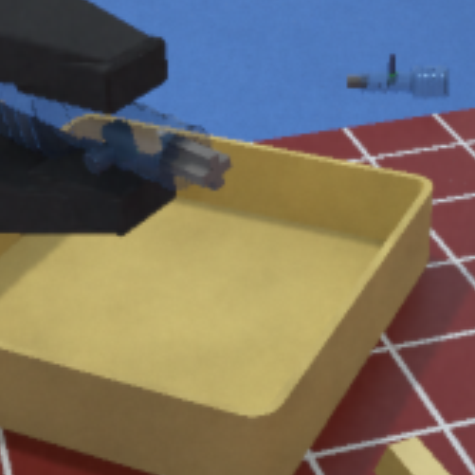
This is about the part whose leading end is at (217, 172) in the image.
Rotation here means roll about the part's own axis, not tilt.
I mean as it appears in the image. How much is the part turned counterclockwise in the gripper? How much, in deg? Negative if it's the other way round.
11.5
